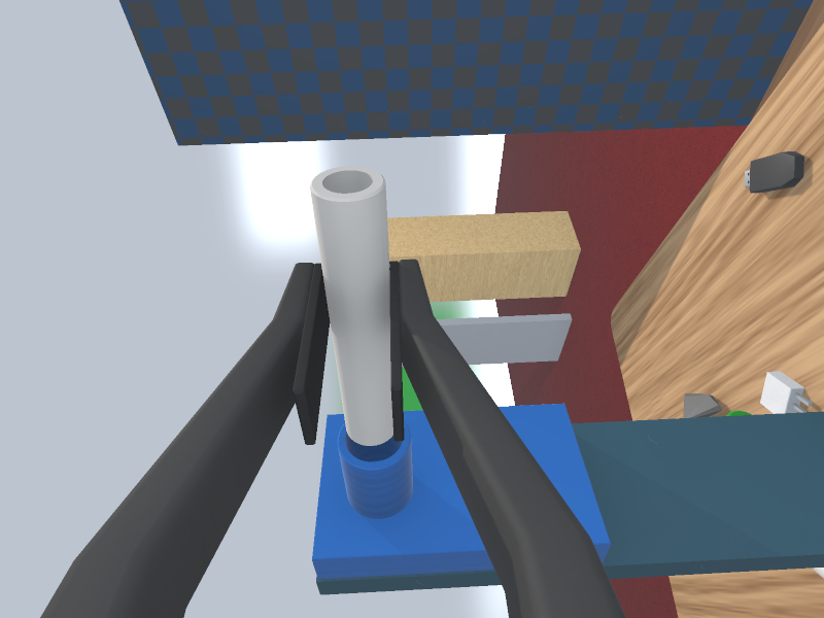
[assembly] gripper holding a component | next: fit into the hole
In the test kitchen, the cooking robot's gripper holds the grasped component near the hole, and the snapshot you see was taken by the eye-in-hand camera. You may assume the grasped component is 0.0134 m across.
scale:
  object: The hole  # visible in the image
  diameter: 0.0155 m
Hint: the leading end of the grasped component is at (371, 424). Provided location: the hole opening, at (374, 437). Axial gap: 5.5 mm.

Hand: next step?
It's lined up and straight, so slide it straight in.
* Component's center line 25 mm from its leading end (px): (365, 356)
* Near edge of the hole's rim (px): (377, 461)
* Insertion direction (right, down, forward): [0.02, 0.76, 0.65]
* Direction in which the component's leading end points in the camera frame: [0.01, 0.76, 0.65]
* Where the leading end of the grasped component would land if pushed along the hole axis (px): (373, 437)
